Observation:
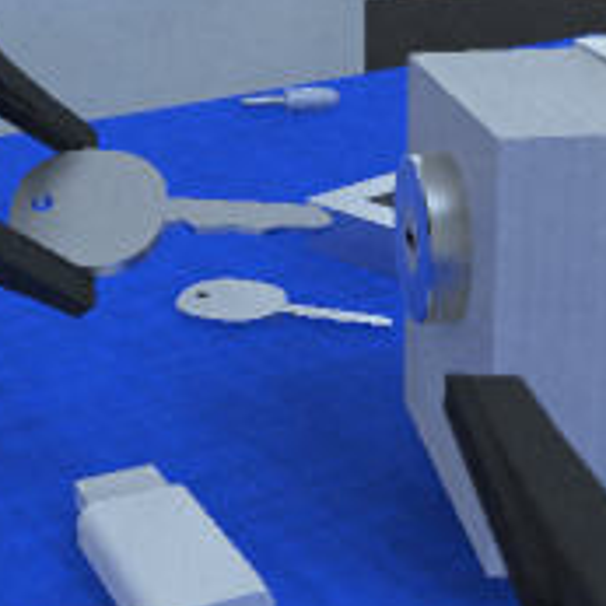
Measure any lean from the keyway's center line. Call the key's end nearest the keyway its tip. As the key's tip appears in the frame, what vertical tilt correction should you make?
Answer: Tip tilted up
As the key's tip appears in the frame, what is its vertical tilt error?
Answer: Tip tilted down
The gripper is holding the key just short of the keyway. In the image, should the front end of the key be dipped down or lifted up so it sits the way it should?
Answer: up
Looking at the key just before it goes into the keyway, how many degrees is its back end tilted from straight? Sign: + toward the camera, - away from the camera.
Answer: -10°
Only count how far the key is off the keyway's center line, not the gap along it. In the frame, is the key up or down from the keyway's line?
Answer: It's up from the line in the frame.
